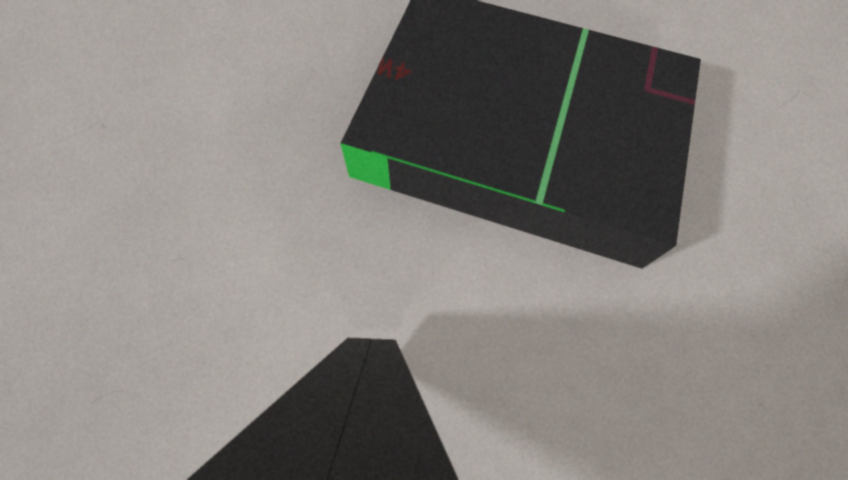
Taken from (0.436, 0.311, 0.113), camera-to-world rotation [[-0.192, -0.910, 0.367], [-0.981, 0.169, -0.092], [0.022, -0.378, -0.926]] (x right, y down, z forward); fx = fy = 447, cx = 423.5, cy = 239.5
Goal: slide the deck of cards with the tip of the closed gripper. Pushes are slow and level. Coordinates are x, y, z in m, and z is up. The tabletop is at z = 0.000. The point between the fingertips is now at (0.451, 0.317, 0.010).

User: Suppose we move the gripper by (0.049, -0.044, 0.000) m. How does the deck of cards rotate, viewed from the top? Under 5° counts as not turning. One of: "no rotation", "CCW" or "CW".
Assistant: no rotation

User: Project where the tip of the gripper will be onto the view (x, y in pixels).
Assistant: (505, 145)

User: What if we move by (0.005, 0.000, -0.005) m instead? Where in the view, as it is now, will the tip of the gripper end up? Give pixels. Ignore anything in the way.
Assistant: (371, 340)
